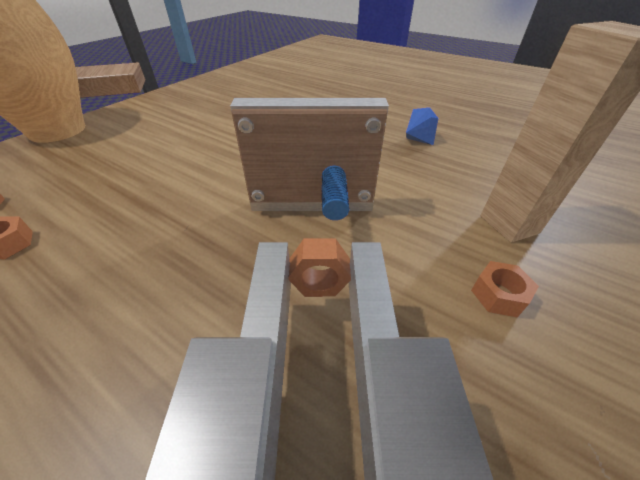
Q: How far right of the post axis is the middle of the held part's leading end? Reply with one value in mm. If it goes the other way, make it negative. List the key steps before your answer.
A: Leading end at (319, 257), post at (335, 210)
Gap along the axis ≈ 25.7 mm
Pushed straight on, it lands at (319, 213)
Its miss has a component of 16.0 px left
Scale that way ≈ 2.36 px/mm
Offset = 16.0 / 2.36 = 6.8 mm
So: -6.8

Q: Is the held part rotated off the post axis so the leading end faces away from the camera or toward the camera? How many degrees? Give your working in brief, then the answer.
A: If it were straight, the held part would be seen about 48° from end-on
It's seen about 44° from end-on
Its tail end leans 48 - 44 = 4° toward the camera, so its leading end points away from the camera
So: 4° away

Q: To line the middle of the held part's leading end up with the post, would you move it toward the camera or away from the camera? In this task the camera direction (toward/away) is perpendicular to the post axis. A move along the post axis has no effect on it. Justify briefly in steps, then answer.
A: Leading end at (319, 257), post at (335, 210)
Gap along the axis ≈ 25.7 mm
Pushed straight on, it lands at (319, 213)
Its miss has a component of 1.7 px away from the camera
Scale that way ≈ 1.82 px/mm
Offset = 1.7 / 1.82 = 0.9 mm
So: toward

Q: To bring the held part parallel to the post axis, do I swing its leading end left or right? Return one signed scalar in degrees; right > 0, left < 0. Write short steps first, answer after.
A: Leading end at (319, 257)
10 mm back along its center line: (319, 278)
If it were straight, that would be at (319, 279)
The difference has a component of 0.1 px right
At about 2.92 px/mm, that's 0.1 / 2.92 = 0.0 mm
Its tail end leans asin(0.0 / 10) = 0° that way
So: 0
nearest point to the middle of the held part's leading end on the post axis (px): (338, 255)
